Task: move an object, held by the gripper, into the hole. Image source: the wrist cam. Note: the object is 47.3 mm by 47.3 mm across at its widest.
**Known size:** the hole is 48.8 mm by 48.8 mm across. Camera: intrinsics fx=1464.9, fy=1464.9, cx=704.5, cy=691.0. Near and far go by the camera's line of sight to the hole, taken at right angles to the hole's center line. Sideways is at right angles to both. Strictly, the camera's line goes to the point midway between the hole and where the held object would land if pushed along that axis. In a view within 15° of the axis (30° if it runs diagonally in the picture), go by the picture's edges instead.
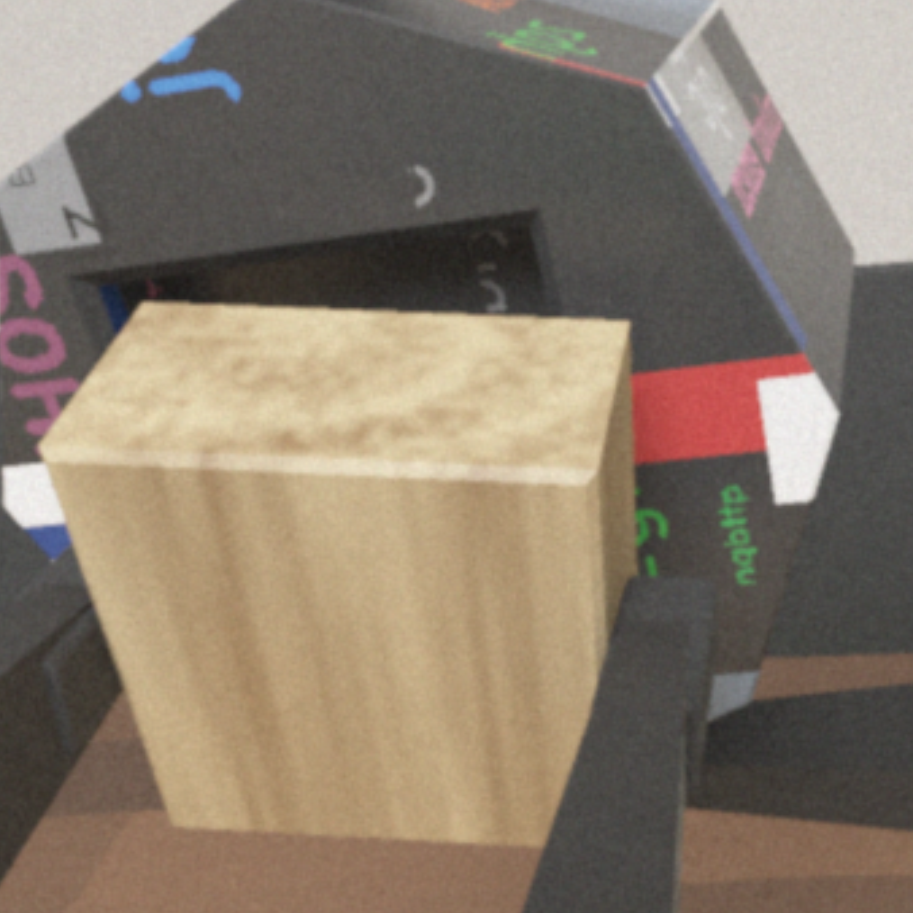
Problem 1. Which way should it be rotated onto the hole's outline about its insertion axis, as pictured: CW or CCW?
CCW
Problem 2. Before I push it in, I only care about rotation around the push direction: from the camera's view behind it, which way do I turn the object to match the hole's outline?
Counterclockwise
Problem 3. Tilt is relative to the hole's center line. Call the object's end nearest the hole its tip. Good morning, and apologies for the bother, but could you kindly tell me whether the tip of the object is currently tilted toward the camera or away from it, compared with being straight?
Toward
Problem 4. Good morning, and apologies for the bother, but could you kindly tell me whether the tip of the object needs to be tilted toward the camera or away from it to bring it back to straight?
Away
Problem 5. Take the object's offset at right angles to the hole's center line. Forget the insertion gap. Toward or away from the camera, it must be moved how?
Away from the camera
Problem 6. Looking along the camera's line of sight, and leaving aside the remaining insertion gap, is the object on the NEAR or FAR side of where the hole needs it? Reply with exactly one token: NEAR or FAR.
NEAR
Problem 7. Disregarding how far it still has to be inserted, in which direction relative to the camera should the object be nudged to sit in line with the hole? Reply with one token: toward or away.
away
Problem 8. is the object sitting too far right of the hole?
yes
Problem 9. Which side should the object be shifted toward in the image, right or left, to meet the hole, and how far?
Left, 6.3 mm
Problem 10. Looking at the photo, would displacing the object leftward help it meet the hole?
Yes
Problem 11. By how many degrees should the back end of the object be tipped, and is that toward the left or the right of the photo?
8.3°, toward the left.
